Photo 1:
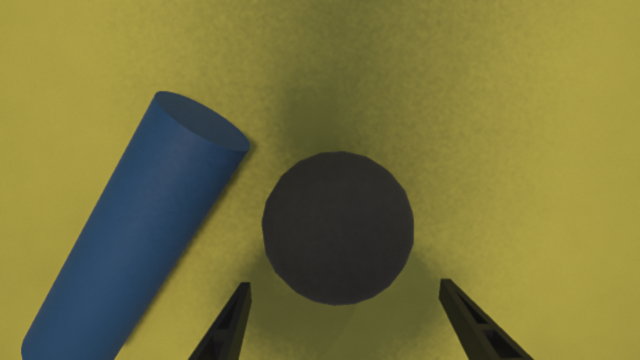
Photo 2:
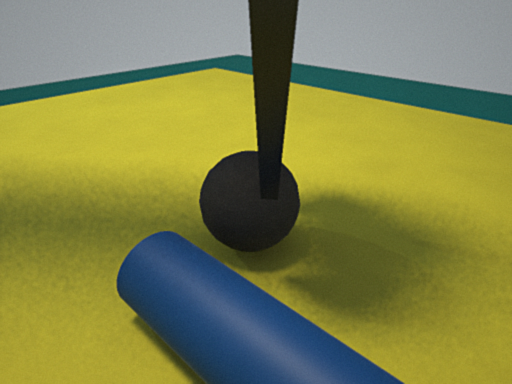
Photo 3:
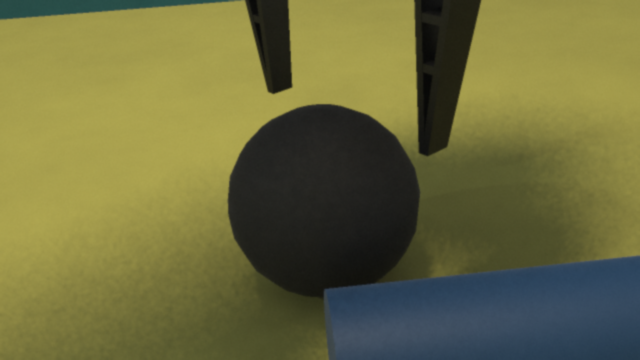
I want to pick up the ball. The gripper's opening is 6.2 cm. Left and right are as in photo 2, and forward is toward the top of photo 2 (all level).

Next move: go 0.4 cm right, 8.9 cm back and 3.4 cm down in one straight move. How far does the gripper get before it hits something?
About 1.5 cm
